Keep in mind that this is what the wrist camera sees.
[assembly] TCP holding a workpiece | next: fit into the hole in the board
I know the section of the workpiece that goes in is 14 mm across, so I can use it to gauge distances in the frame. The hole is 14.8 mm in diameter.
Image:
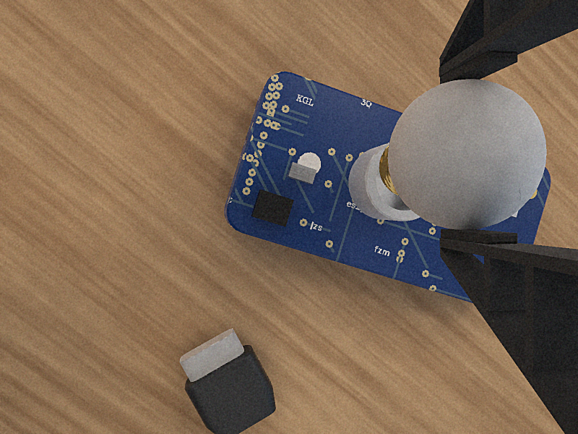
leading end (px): (407, 167)
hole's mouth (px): (404, 180)
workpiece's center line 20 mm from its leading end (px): (441, 160)
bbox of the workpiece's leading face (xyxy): [378, 137, 436, 197]
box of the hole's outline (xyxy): [376, 150, 432, 210]
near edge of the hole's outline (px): (376, 184)
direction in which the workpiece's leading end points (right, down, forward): [-0.09, -0.03, 1.00]
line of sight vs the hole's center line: 22 degrees
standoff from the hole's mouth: 10 mm
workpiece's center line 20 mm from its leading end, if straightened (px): (449, 159)
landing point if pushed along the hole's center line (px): (391, 170)
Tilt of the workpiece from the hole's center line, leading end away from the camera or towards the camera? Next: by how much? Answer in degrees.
5 degrees away
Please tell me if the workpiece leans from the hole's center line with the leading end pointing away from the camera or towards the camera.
away
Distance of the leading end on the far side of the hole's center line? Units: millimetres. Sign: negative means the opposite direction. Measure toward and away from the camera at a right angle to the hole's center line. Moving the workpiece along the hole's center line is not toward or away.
-3
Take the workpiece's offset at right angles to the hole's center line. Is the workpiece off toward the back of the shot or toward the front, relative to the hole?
Toward the front
